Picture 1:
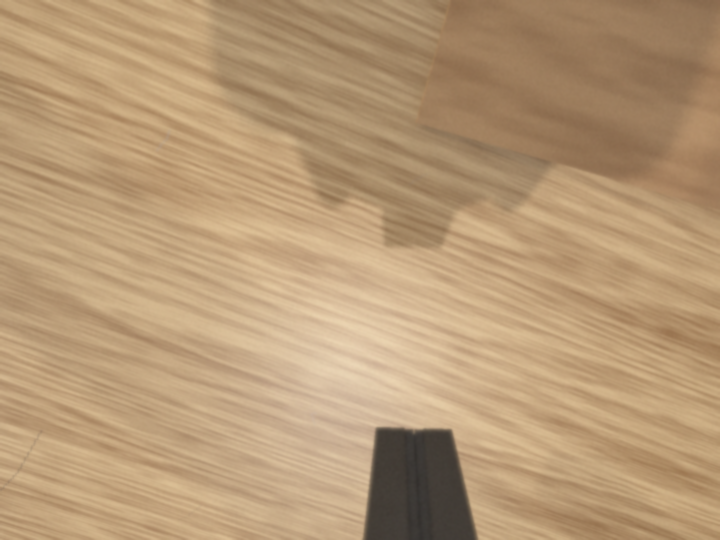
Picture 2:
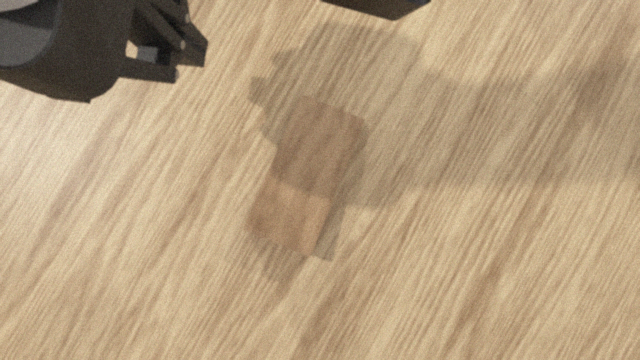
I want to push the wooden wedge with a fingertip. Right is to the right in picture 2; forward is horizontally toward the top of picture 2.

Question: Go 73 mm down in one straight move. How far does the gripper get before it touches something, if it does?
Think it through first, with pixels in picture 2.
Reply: Path of the gripper's tip: (191, 52) to (214, 84)
Height above the table: 58 mm to -15 mm
After 57 mm, a finger hits the table at (195, 87).
Answer: About 57 mm
